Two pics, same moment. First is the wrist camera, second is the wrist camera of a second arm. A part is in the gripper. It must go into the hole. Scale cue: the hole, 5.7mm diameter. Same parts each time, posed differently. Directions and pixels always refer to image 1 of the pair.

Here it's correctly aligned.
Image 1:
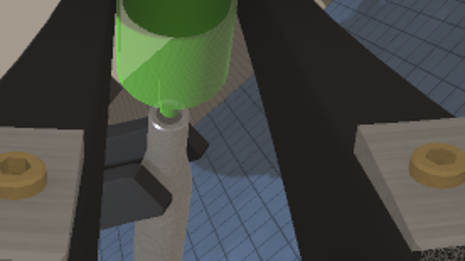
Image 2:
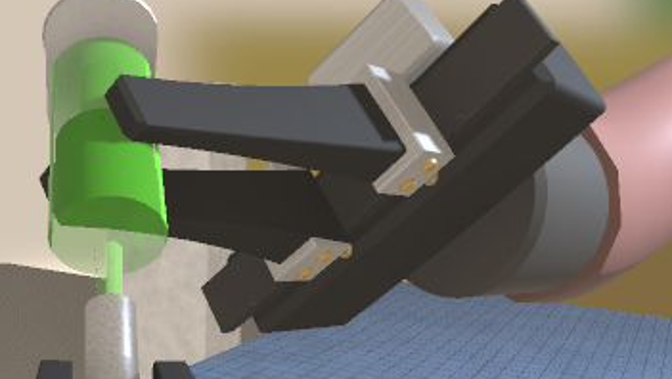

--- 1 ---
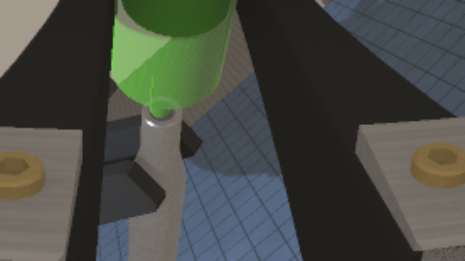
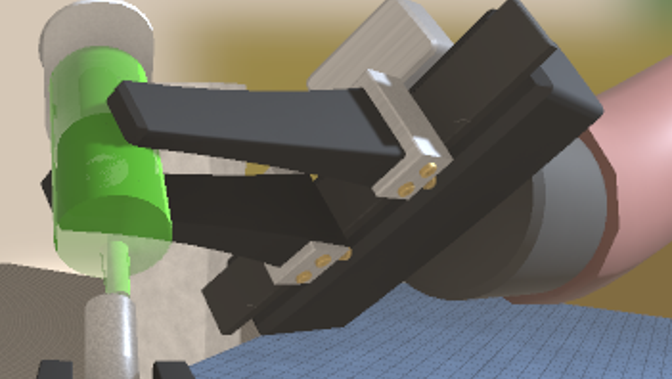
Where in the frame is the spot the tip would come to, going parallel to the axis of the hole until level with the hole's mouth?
(159,115)

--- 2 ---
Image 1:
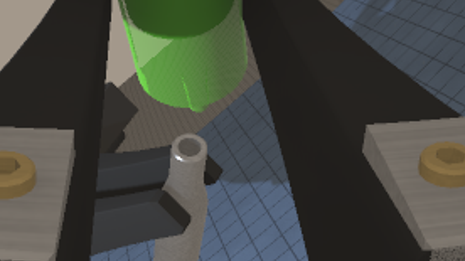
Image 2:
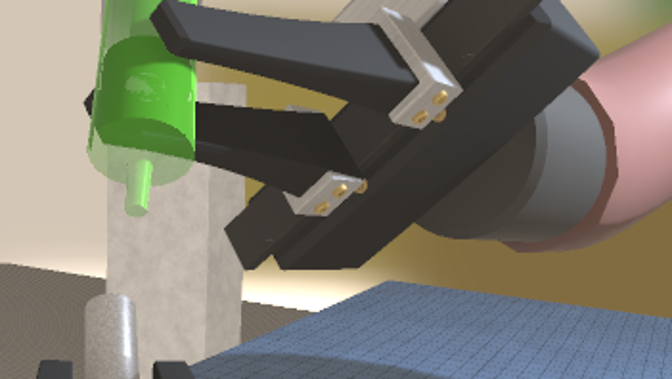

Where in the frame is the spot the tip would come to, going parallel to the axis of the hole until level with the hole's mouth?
(191,170)

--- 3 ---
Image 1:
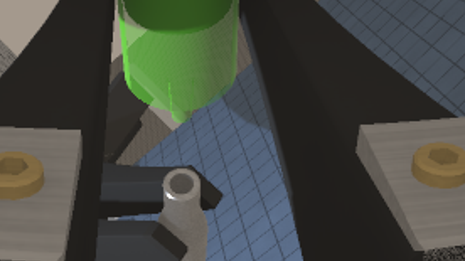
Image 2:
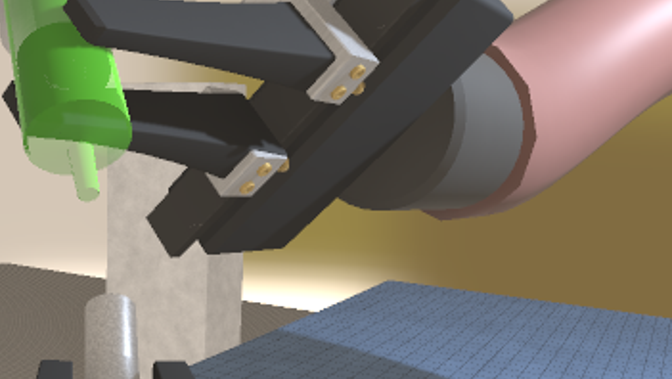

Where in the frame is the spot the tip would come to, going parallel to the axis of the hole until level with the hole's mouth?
(182,169)

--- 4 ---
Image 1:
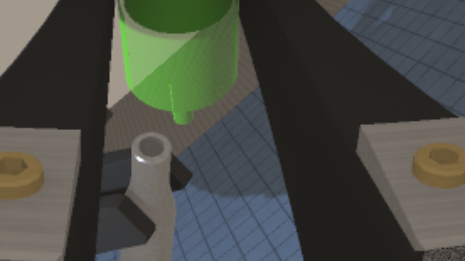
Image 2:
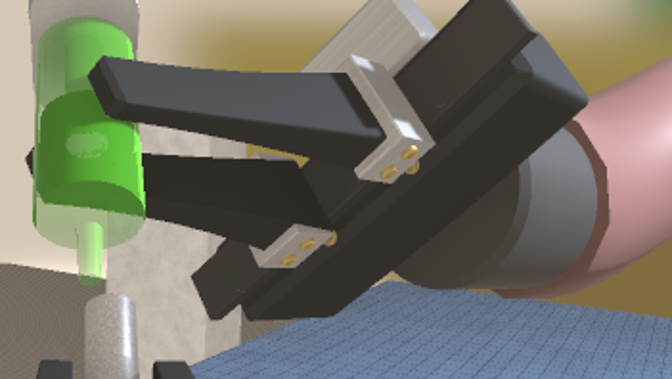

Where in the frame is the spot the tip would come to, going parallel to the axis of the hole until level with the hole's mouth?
(180,146)
